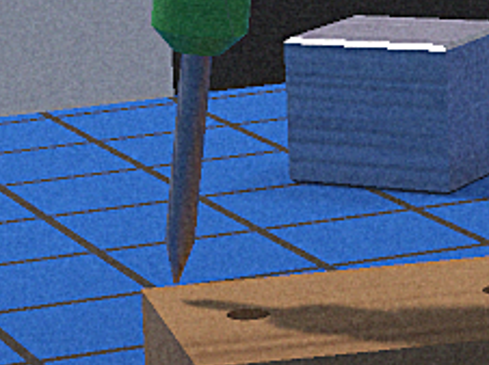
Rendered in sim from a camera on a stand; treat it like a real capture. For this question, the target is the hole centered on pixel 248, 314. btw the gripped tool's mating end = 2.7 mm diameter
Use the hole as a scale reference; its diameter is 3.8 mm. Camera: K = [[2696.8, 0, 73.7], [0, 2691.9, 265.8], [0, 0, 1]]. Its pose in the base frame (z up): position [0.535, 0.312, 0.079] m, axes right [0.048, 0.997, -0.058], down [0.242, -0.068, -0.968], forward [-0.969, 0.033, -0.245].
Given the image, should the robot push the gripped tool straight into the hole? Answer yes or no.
No. Tilt the gripped tool's back end 8° left, pivoting on its leading end. Move the gripped tool 6.1 mm right and 6.0 mm toward the camera. Then push it straight in.

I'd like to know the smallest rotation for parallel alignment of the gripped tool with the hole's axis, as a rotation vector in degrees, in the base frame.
[8, -1, 0]

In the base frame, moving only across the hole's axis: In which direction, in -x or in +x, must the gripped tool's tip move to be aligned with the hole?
+x

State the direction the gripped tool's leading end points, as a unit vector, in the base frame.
[-0.02, -0.13, -0.99]

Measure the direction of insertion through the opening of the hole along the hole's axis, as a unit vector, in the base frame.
[0.00, 0.00, -1.00]
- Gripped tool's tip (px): (175, 283)
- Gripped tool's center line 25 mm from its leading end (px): (201, 3)
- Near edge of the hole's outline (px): (248, 320)
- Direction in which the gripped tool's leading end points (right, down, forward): [-0.08, 0.96, 0.26]
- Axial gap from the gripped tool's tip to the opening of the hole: 1.4 mm
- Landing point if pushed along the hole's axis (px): (176, 299)
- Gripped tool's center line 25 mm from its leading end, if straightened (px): (161, 2)
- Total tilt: 8°
